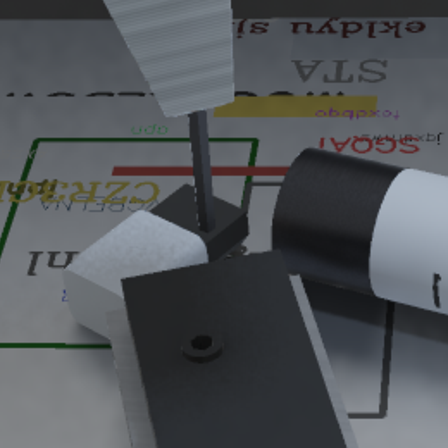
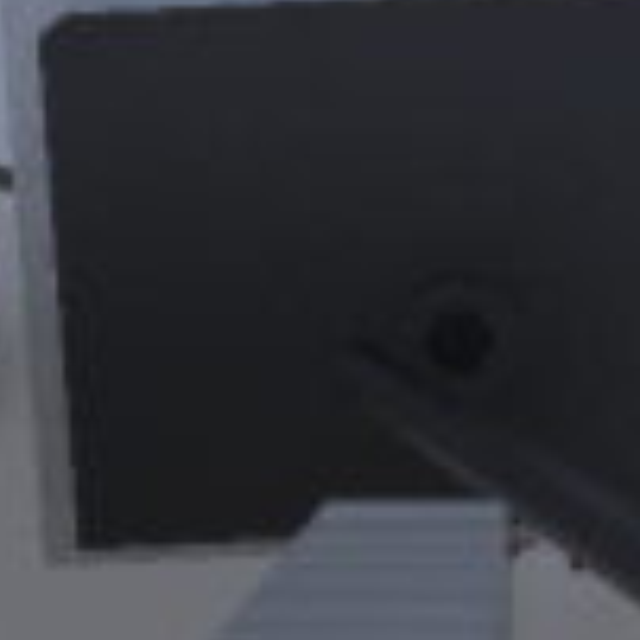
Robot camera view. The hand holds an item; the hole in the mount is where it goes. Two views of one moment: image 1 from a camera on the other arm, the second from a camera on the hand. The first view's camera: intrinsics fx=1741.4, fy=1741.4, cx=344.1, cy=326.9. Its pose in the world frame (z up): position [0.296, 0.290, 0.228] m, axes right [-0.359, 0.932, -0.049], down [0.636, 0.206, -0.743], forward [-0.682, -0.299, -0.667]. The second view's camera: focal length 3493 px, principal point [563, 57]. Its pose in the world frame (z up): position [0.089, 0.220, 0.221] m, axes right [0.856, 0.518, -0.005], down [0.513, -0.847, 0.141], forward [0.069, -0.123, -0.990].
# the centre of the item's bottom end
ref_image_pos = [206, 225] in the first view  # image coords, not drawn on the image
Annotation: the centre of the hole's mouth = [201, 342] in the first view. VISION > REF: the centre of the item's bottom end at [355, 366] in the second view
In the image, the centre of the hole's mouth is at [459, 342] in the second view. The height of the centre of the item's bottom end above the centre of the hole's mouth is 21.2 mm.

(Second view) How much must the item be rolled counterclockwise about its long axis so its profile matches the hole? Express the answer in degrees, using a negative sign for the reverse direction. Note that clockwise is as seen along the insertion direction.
4

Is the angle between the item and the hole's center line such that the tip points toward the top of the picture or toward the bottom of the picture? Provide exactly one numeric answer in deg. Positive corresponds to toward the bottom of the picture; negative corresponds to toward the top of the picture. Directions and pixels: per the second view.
0

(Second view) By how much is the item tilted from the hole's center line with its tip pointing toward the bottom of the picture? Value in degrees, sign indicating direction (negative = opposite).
0

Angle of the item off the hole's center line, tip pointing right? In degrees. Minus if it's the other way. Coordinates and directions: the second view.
-22

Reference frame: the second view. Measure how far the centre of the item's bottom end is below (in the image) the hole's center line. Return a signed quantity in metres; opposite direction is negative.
-0.0035

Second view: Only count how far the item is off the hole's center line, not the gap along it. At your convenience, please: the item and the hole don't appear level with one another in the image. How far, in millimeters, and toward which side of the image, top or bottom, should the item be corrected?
Toward the bottom, 3.5 mm
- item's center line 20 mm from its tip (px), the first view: [200, 159]
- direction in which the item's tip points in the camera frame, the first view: [-0.03, 0.45, 0.89]
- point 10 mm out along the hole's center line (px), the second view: [453, 384]
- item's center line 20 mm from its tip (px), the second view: [494, 460]
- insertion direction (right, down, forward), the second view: [0.00, -0.14, 0.99]
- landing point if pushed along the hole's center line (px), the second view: [379, 279]
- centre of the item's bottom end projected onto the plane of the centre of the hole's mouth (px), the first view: [219, 322]
